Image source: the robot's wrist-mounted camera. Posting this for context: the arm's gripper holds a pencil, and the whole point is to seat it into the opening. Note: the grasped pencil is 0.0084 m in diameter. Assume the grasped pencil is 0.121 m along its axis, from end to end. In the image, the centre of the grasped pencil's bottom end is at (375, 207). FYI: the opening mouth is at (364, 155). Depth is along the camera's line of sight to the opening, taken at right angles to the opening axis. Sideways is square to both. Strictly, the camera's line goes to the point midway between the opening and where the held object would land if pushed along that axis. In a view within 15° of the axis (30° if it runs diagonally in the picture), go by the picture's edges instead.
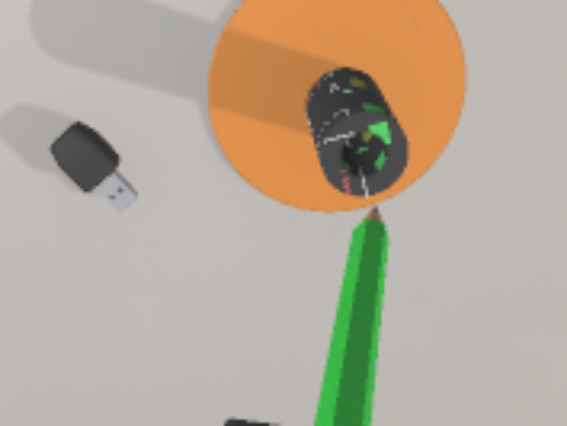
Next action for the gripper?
Tilt the pencil's rear end 9 degrees right and 7 degrees farther from the camera, pivoting on its leading end. Move the pencil 2 mm right and 3 mm closer to the camera. Then push it straight in.

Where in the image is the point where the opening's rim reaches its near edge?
(356, 134)

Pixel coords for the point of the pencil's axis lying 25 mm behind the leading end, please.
(369, 243)

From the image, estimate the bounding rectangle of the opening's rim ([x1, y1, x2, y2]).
[341, 133, 387, 176]

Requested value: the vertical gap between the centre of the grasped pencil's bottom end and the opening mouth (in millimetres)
28

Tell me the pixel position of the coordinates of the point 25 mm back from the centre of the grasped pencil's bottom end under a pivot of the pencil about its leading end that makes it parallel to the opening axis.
(391, 250)

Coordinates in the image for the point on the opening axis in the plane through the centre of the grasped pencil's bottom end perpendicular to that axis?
(380, 193)

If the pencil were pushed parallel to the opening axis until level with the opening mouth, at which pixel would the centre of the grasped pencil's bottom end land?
(359, 167)
